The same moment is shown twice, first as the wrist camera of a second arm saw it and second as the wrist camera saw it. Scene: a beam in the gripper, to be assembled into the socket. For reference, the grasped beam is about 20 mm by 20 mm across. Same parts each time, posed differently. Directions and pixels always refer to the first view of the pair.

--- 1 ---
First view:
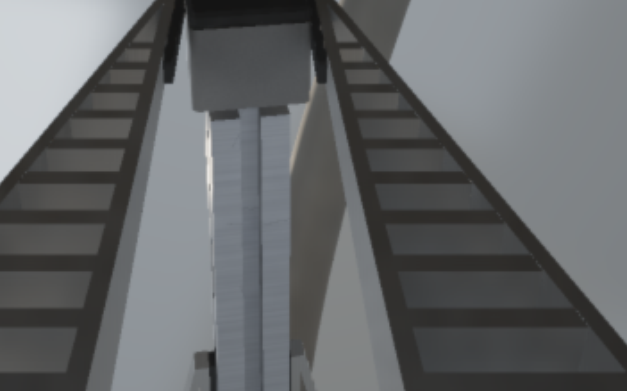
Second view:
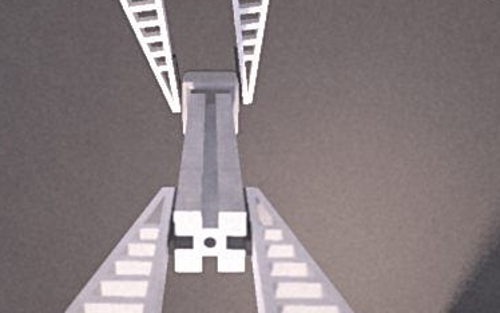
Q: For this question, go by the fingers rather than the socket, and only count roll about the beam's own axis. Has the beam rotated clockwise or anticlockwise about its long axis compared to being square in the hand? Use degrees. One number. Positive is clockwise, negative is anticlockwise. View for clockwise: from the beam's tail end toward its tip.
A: 0

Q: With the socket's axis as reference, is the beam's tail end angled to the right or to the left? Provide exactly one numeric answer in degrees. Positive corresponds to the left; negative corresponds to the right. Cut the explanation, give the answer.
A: 0

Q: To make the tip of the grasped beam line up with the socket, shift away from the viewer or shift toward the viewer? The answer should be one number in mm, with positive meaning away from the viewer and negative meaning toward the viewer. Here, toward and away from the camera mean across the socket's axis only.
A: 0.0

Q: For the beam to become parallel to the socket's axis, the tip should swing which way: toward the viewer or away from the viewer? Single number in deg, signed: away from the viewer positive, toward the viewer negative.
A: 0

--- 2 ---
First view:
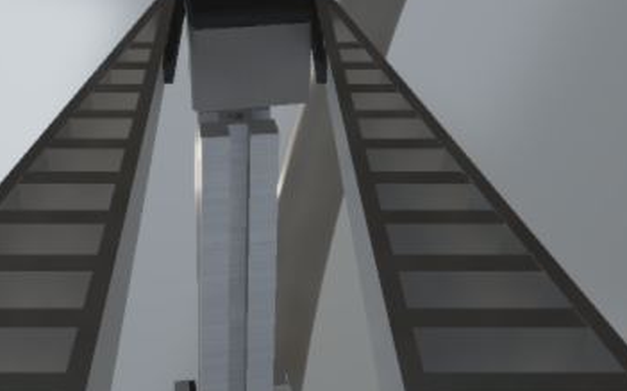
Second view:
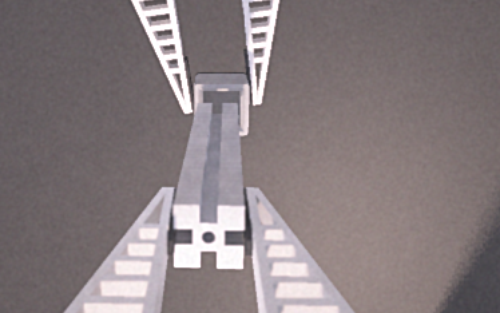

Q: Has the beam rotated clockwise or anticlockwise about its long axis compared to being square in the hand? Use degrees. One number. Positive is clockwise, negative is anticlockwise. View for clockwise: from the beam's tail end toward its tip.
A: 0

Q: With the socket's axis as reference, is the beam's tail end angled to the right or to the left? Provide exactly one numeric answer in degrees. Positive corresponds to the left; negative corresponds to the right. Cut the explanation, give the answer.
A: 2

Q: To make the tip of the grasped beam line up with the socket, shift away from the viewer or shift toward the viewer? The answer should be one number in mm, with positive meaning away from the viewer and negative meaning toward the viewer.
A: -1.9

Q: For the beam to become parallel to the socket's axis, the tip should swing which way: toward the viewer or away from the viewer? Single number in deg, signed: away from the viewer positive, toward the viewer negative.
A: -4
